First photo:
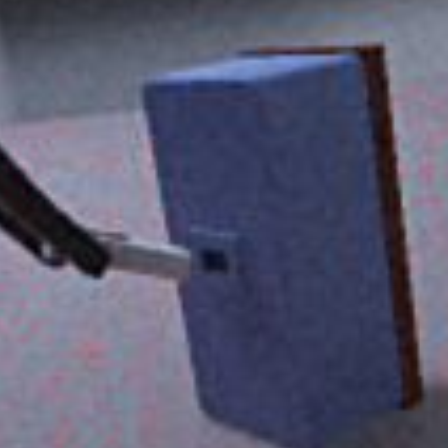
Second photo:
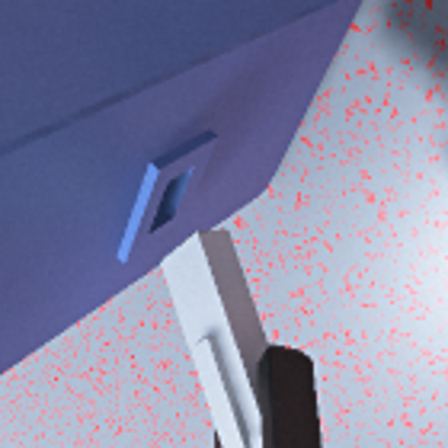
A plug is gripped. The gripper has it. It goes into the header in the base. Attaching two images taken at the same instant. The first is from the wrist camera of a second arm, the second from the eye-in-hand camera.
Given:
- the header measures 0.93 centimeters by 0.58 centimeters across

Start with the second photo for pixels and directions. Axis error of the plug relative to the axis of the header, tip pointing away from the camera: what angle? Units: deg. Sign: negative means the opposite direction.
6
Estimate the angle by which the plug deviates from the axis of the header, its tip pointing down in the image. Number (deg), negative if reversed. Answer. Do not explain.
-30
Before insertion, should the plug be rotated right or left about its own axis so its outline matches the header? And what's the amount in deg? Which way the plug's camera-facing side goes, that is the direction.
left, 4 deg
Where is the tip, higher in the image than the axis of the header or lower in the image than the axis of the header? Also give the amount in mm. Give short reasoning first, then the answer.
Tip at [193, 244], header at [170, 201]
Gap along the axis ≈ 5.9 mm
Pushed straight in, it lands at [160, 217]
Its miss has a component of 19.0 px down in the image
Scale that way ≈ 7.52 px/mm
Offset = 19.0 / 7.52 = 2.5 mm
Answer: lower, 2.5 mm
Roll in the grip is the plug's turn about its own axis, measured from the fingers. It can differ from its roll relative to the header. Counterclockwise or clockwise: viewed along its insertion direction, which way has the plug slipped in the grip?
It has slipped clockwise in the grip.
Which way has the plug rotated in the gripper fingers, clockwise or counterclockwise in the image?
Clockwise
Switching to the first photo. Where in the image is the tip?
[185, 264]
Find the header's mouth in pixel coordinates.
[214, 263]
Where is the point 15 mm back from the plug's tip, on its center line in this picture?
[116, 252]
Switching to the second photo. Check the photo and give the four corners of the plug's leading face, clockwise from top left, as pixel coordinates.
[159, 260], [196, 229], [228, 228], [190, 258]
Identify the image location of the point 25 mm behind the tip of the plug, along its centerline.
[253, 419]
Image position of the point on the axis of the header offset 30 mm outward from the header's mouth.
[343, 342]
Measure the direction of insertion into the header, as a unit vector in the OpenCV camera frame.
[-0.75, -0.64, 0.13]
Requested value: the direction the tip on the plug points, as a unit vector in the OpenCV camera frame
[-0.32, -0.94, 0.11]
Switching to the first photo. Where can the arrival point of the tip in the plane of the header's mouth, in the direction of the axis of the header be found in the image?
[207, 256]
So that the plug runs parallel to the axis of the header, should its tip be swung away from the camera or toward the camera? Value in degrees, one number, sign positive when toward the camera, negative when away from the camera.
-12
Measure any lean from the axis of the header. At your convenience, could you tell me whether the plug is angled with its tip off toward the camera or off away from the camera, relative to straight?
Toward
